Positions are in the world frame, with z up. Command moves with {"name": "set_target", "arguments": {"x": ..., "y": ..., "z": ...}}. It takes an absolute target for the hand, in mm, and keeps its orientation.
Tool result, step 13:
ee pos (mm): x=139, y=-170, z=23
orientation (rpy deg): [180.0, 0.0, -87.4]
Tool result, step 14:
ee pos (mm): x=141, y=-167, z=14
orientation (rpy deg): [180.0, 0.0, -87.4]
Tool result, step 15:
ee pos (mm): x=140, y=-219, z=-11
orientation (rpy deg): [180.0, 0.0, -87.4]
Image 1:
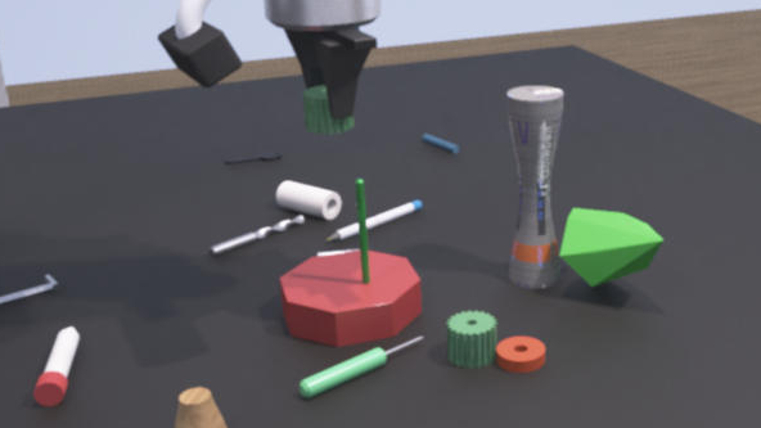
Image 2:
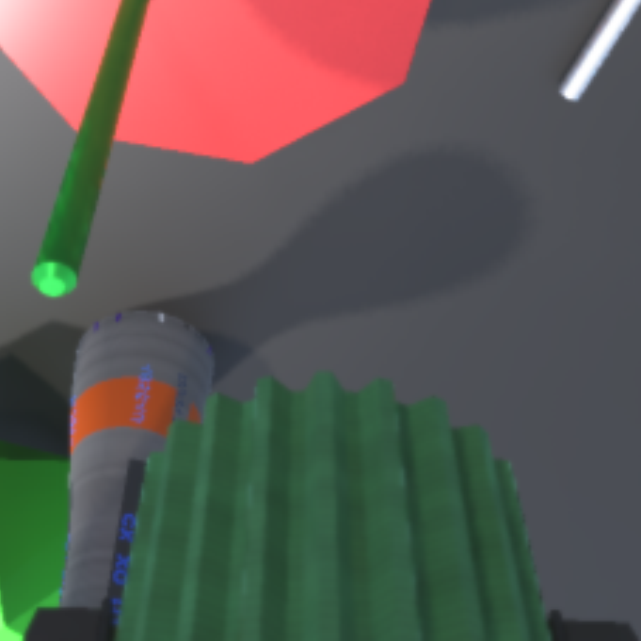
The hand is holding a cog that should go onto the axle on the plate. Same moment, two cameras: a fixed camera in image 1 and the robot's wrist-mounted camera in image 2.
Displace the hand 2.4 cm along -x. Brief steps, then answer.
Now at x=140, y=-219, z=-11
Move by x=-24, y=0, z=0
x: 140 - 24 = 116
y: -219 + 0 = -219
z: -11 + 0 = -11
Answer: {"name": "set_target", "arguments": {"x": 116, "y": -219, "z": -11}}
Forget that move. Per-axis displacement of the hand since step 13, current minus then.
x=1, y=-49, z=-34
